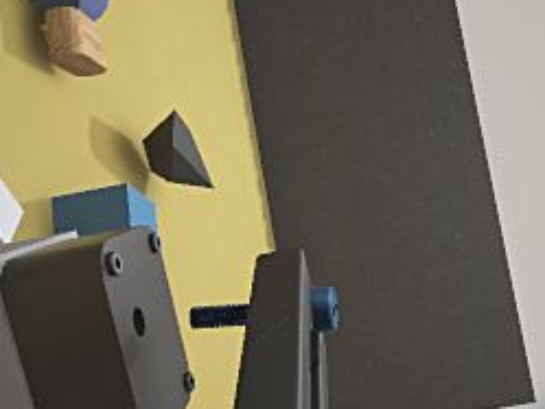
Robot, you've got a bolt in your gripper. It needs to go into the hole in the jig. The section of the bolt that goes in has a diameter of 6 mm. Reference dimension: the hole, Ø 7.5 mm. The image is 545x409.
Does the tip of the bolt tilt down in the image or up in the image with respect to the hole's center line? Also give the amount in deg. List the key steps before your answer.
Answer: Tip at (193,317)
30 mm back along its center line: (307,310)
If it were straight, that would be at (306,297)
The difference has a component of 12.8 px down in the image
At about 3.95 px/mm, that's 12.8 / 3.95 = 3.2 mm
Its tail end leans asin(3.2 / 30) = 6° that way, so its tip points up in the image
=> Up, 6 degrees

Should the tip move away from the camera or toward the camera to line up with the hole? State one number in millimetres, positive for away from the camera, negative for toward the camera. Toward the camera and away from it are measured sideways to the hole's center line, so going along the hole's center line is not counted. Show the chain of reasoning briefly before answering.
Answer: Tip at (193,317), hole at (139,321)
Gap along the axis ≈ 10.5 mm
Pushed straight in, it lands at (153,324)
Its miss has a component of 13.8 px away from the camera
Scale that way ≈ 1.5 px/mm
Offset = 13.8 / 1.5 = 9.2 mm
=> -9.2
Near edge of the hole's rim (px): (133,322)
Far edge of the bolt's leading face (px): (197,317)
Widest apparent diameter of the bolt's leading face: 22 px
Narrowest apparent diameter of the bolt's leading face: 8 px
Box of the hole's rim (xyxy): [132, 306, 145, 337]
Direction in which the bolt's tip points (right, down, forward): [-0.99, 0.07, 0.13]
